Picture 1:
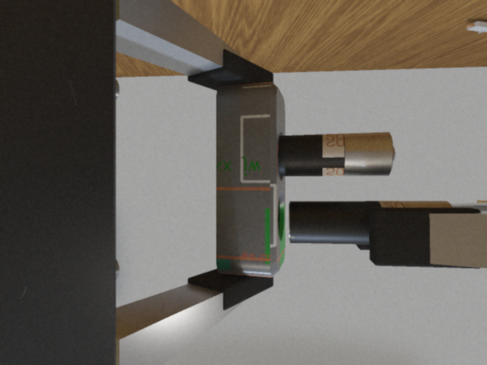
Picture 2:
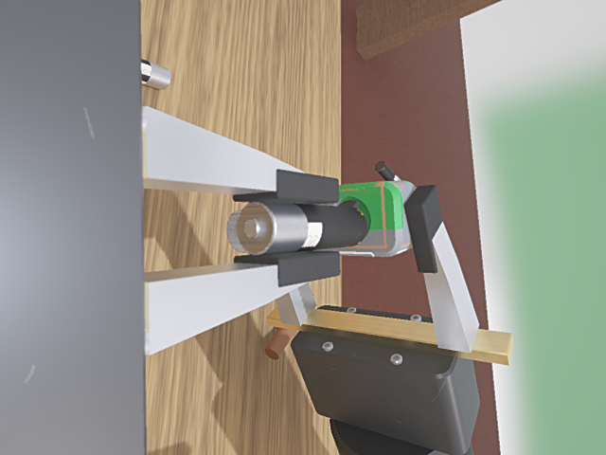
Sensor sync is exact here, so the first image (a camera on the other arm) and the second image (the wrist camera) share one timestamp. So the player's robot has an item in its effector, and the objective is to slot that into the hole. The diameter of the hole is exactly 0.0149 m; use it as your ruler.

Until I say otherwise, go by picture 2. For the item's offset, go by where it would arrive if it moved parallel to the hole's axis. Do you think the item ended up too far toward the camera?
Yes
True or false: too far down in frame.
True
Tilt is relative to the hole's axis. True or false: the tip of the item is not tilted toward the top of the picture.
True
